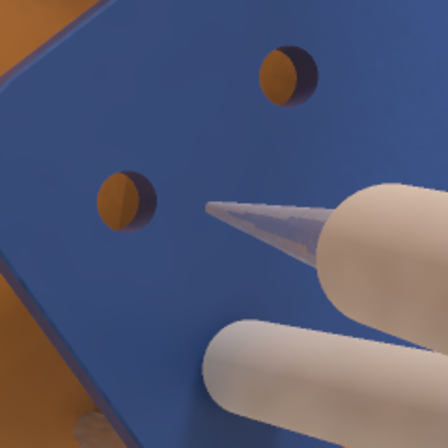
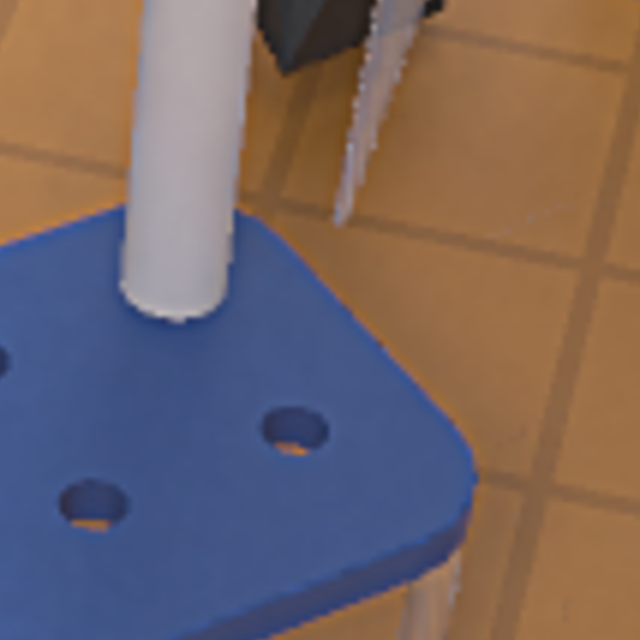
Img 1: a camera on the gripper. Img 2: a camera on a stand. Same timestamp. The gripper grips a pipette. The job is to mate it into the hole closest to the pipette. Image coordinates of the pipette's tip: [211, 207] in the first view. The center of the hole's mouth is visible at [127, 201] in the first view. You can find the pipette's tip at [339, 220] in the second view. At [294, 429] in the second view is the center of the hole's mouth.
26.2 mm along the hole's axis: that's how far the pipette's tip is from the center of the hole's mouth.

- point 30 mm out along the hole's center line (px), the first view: [245, 207]
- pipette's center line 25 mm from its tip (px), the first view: [302, 232]
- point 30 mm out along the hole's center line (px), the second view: [326, 187]
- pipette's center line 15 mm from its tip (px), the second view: [377, 86]
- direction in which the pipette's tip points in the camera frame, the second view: [-0.18, 0.68, 0.71]
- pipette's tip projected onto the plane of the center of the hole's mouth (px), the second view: [311, 430]
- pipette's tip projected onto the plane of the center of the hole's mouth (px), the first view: [112, 203]
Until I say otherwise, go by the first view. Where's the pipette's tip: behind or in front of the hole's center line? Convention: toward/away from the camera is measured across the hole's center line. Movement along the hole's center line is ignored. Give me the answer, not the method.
in front
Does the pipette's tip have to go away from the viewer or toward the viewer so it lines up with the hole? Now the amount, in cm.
away, 0.2 cm
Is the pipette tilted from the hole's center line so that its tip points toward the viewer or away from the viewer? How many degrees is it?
away, 6°
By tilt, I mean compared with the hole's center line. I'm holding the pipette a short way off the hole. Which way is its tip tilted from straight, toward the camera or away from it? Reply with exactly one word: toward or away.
away
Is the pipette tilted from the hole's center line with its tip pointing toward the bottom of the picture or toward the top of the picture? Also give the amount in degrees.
up, 4°
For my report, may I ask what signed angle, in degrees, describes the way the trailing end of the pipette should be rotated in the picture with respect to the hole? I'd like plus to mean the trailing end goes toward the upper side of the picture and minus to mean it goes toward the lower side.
+4°
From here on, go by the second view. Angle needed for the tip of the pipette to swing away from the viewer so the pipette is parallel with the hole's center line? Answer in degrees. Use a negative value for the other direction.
+4
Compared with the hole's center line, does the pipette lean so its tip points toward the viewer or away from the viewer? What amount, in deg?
toward, 4°
